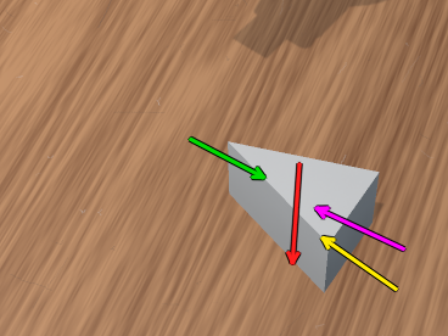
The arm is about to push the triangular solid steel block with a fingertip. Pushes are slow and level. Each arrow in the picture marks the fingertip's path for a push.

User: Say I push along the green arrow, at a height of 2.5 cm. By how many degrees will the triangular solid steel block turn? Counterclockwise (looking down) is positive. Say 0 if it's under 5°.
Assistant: 0

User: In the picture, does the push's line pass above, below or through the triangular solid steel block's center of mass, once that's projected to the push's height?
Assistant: Through it

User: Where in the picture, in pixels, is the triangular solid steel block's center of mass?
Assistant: [309, 210]

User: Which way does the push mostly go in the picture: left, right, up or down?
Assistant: right
